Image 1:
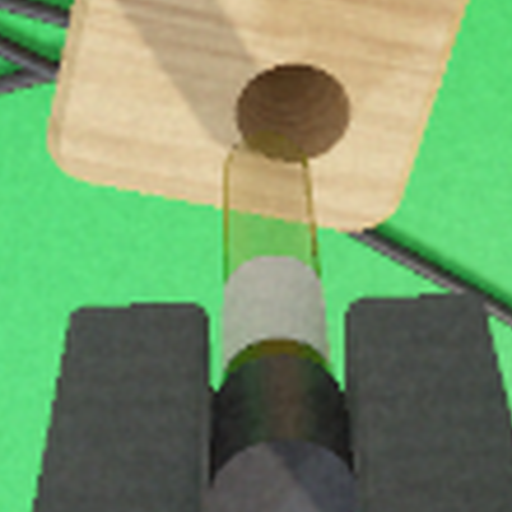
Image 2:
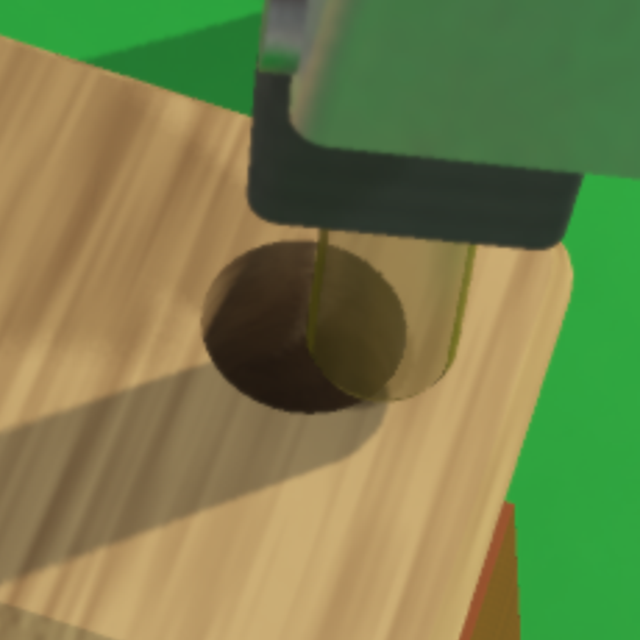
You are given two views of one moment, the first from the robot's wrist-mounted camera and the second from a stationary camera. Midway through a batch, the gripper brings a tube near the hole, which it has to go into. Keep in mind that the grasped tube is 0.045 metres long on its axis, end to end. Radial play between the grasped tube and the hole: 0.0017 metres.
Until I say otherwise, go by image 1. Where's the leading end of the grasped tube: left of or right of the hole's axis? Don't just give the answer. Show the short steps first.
Tip at (266, 166), hole at (293, 113)
Gap along the axis ≈ 3.3 mm
Pushed straight in, it lands at (266, 148)
Its miss has a component of 28.5 px left
Scale that way ≈ 9.19 px/mm
Offset = 28.5 / 9.19 = 3.1 mm
Final answer: left

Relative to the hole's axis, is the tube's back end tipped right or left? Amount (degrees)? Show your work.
Tip at (266, 166)
30 mm back along its center line: (276, 361)
If it were straight, that would be at (270, 376)
The difference has a component of 6.5 px right
At about 11.84 px/mm, that's 6.5 / 11.84 = 0.5 mm
Its back end leans asin(0.5 / 30) = 1° that way, so its tip points left
Final answer: 1° right

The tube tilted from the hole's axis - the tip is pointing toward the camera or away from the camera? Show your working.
Tip at (266, 166)
30 mm back along its center line: (276, 361)
If it were straight, that would be at (270, 376)
The difference has a component of 14.6 px toward the camera
At about 9.25 px/mm, that's 14.6 / 9.25 = 1.6 mm
Its back end leans asin(1.6 / 30) = 3° that way, so its tip points away from the camera
Final answer: away

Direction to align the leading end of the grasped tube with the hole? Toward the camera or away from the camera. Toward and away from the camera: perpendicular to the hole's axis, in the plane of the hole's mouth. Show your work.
Image 1: tip at (266, 166), hole at (293, 113)
Image 2: tip at (381, 344), hole at (304, 325)
Let g be the gap along the axis, d the offset away from image 1's camera, and s the offset to the right in image 1
s ≈ -3.1 mm
In image 1 it looks 5.4 mm out along the axis: 0.54 g + 0.84 d + 0.02 s = 5.4
In image 2 it looks 4.7 mm across the axis (right is positive): 0.99 d - 0.15 s = 4.7
Solving: g = 3.5 mm, d = 4.3 mm
Final answer: toward
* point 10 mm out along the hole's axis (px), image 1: (296, 168)
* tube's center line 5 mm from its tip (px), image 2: (389, 296)
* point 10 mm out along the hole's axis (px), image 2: (326, 231)
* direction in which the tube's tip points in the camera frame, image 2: [-0.17, 0.67, 0.73]
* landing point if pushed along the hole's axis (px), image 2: (373, 374)
